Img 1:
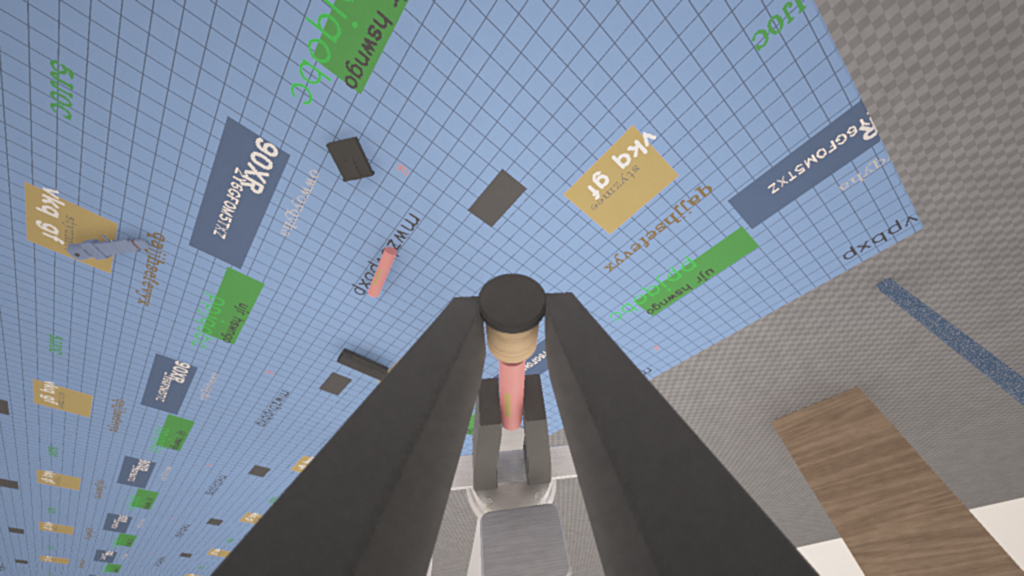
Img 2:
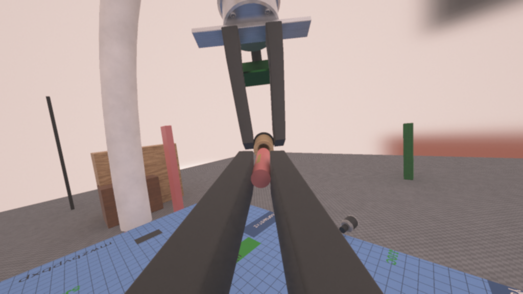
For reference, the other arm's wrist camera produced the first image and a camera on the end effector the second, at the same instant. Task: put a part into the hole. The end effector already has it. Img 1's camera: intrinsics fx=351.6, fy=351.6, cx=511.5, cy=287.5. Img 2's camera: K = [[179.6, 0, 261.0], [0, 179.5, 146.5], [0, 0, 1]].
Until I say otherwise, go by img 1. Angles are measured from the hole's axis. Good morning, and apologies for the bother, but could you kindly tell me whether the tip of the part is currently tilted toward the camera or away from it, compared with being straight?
Away
